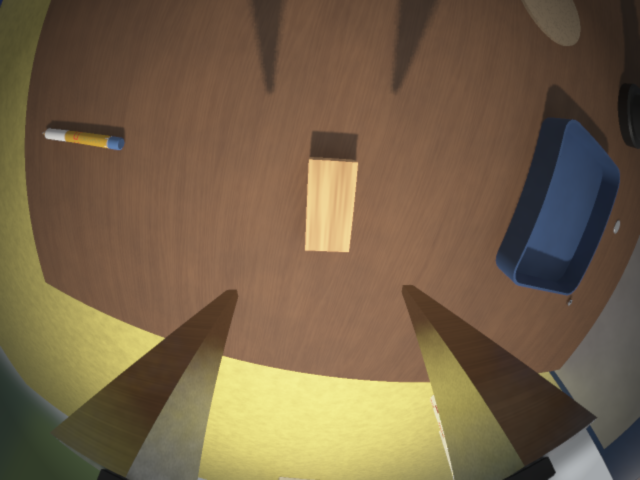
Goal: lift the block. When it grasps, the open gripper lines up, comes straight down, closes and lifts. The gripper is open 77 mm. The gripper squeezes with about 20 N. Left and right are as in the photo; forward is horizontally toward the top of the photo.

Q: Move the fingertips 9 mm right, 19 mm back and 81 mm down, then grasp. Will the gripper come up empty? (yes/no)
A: yes
